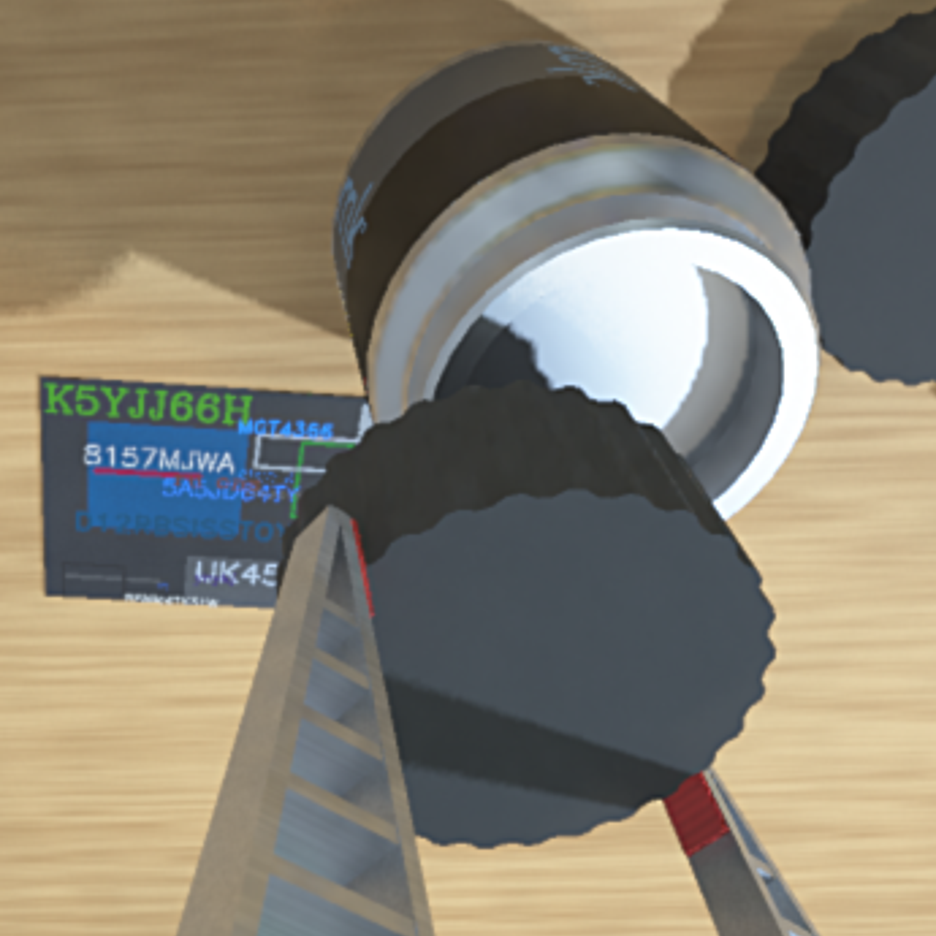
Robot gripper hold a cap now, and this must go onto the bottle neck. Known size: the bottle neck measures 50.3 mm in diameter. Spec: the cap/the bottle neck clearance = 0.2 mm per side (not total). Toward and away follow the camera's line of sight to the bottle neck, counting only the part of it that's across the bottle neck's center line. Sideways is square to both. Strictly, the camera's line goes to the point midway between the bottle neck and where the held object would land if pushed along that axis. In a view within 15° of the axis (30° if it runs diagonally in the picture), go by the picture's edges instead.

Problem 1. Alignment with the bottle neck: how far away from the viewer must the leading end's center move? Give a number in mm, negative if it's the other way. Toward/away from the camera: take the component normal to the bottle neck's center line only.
-7.6

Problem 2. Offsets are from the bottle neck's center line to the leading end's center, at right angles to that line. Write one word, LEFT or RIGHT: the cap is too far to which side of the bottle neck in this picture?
LEFT

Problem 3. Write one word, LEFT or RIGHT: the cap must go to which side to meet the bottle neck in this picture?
RIGHT

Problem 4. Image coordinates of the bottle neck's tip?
[615, 419]

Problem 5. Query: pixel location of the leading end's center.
[484, 572]

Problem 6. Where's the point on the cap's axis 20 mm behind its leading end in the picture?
[517, 672]

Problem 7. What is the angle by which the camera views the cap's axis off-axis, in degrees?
39 degrees

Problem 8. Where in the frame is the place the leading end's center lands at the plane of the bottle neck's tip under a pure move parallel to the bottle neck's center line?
[471, 536]

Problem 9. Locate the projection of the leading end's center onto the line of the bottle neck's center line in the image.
[636, 453]

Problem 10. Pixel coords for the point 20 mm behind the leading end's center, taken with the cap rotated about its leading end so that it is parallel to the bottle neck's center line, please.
[517, 672]
